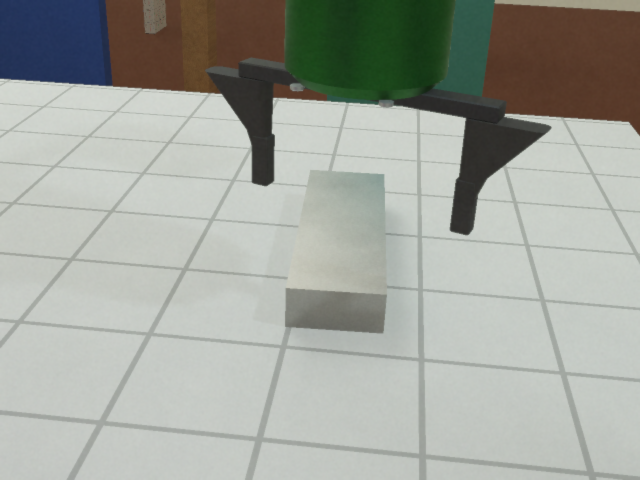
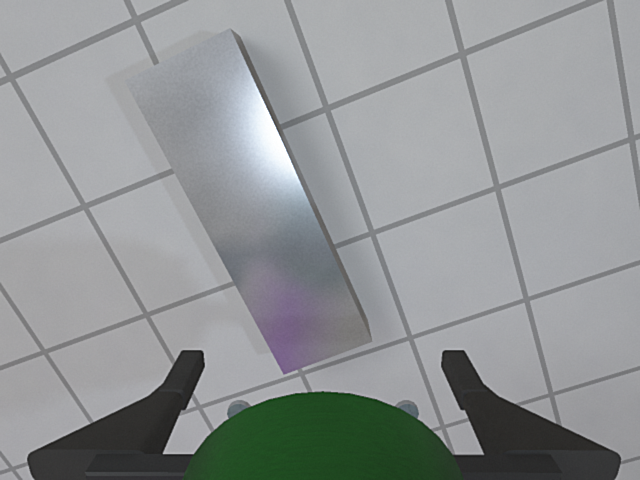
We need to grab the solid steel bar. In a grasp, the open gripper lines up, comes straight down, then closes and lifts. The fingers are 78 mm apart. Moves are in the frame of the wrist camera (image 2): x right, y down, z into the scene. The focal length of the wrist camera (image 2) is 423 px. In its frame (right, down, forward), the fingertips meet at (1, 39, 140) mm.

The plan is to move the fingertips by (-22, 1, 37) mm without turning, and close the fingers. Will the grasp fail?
Yes

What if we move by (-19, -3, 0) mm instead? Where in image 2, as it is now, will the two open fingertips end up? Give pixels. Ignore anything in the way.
(148, 348) and (384, 348)

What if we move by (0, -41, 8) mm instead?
(210, 233) and (434, 233)
